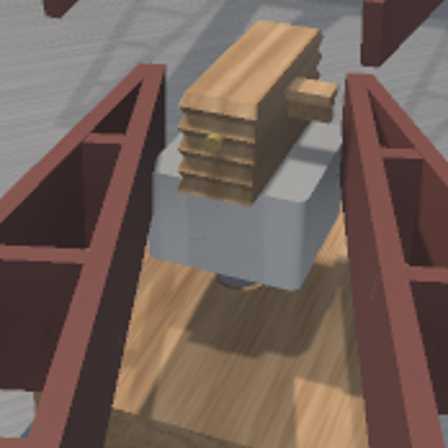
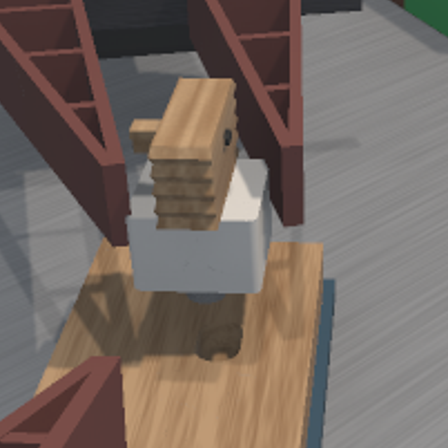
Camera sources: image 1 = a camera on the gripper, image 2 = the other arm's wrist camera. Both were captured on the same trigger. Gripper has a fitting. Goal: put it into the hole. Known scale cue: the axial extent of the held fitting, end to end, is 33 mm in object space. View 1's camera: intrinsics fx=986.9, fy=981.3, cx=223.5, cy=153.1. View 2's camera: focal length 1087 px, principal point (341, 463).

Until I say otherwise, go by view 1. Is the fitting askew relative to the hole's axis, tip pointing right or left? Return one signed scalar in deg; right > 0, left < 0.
0
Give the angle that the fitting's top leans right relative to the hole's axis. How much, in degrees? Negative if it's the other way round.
0
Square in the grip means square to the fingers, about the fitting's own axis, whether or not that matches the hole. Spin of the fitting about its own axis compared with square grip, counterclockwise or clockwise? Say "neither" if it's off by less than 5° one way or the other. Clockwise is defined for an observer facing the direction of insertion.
Clockwise
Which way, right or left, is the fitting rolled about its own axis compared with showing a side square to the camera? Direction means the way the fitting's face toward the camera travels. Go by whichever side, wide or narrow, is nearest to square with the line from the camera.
Left
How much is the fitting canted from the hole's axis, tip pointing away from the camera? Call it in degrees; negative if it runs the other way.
0
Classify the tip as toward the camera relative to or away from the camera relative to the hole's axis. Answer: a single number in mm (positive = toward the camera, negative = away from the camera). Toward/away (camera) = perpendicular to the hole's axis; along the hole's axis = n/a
9
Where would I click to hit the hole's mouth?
(246, 266)
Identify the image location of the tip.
(246, 264)
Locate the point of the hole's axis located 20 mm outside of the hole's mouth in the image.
(251, 156)
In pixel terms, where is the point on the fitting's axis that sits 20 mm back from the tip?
(252, 145)
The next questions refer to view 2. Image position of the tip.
(208, 286)
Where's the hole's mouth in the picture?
(219, 340)
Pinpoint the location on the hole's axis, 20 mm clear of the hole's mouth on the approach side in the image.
(211, 242)
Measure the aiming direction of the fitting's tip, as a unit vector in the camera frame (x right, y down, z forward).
[0.00, 0.77, 0.64]
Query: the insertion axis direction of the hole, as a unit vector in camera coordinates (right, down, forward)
[-0.01, 0.77, 0.64]
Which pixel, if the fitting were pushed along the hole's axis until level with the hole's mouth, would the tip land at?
(210, 315)
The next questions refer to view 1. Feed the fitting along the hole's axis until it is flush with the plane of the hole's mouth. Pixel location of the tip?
(244, 298)
